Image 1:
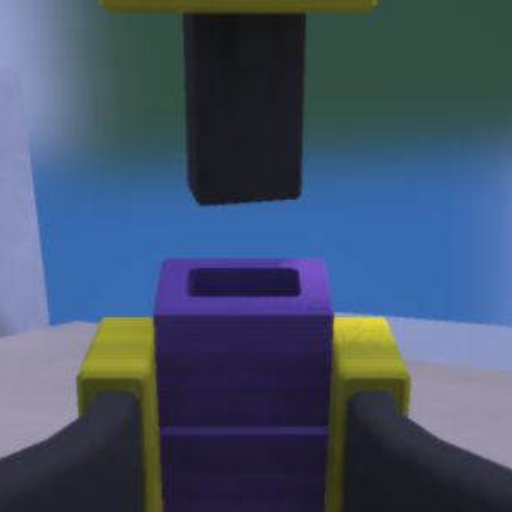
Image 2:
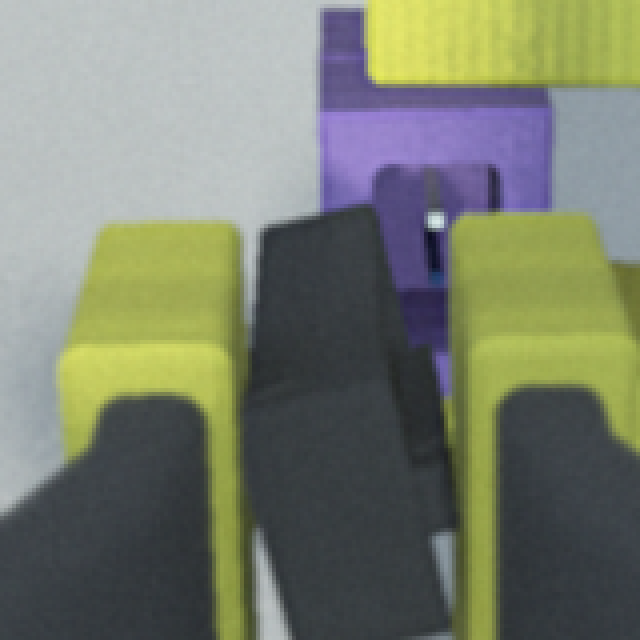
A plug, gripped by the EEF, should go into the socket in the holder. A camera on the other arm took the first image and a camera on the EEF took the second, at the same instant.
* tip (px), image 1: (243, 193)
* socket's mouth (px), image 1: (243, 282)
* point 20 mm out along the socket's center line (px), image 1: (243, 34)
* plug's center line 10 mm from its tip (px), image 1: (243, 73)
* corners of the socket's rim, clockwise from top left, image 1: (188, 268), (298, 268), (301, 297), (185, 297)
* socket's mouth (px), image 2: (437, 260)
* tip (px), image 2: (338, 303)
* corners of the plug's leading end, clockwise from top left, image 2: (256, 226), (374, 198), (419, 379), (304, 405)
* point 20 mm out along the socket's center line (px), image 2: (457, 413)
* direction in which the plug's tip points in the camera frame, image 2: [-0.02, -0.39, 0.92]
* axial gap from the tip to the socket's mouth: 6.1 mm
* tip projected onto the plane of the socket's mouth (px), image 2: (338, 261)
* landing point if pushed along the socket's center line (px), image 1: (243, 260)

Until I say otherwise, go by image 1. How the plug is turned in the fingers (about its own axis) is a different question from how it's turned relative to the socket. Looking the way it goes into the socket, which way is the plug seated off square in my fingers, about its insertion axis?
Counterclockwise

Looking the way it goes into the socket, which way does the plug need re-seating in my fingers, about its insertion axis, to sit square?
Clockwise

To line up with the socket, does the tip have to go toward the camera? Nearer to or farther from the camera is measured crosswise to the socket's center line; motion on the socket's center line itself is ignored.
yes

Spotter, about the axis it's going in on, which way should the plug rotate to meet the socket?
Clockwise

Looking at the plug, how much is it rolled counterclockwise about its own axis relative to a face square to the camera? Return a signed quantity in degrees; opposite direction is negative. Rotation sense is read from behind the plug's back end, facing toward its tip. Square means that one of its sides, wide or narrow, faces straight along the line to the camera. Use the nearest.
12

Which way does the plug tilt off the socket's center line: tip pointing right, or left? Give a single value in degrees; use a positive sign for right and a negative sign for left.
0

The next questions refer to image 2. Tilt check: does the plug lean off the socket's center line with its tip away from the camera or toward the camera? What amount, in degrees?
0°

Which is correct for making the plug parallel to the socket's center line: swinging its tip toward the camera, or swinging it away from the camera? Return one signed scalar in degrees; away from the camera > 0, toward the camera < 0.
0
